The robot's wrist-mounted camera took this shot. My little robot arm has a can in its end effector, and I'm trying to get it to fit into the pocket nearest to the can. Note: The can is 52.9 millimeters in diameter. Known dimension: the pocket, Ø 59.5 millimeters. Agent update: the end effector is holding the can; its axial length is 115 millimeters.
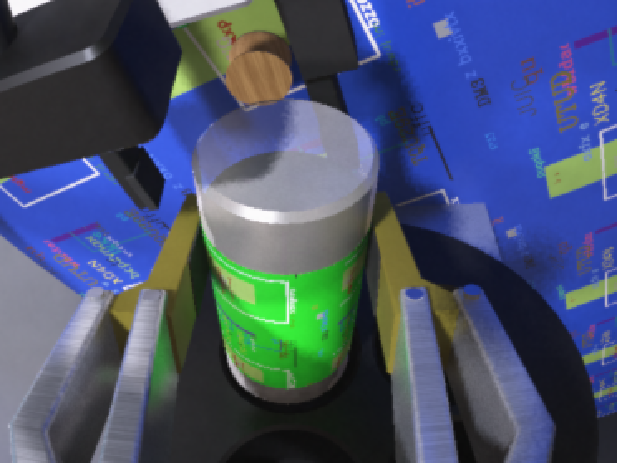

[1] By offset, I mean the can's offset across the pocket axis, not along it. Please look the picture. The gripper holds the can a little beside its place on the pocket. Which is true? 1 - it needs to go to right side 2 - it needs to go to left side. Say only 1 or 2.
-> 1

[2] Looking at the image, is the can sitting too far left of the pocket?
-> Yes

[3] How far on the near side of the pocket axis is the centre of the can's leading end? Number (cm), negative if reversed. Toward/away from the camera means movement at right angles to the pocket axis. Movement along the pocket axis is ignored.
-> 0.25

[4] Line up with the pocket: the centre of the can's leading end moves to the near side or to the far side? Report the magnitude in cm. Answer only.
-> 0.25 cm to the far side

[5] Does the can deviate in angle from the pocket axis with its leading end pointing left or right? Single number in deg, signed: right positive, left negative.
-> -1

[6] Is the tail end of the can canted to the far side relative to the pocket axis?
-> Yes

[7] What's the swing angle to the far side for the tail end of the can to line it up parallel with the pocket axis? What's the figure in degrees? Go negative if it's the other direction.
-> -4

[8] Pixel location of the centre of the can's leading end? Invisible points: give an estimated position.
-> (287, 351)

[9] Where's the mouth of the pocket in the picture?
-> (290, 347)

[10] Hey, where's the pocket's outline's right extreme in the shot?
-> (356, 343)

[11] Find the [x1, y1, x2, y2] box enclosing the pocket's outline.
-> [223, 291, 356, 408]

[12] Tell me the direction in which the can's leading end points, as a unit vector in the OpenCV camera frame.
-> [0.00, 0.77, 0.63]

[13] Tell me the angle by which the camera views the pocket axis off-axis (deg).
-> 25

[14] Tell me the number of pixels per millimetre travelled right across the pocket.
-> 2.3

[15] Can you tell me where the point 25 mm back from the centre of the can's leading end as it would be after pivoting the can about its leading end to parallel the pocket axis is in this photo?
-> (286, 325)

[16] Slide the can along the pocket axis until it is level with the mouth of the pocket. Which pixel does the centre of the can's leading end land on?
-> (287, 352)
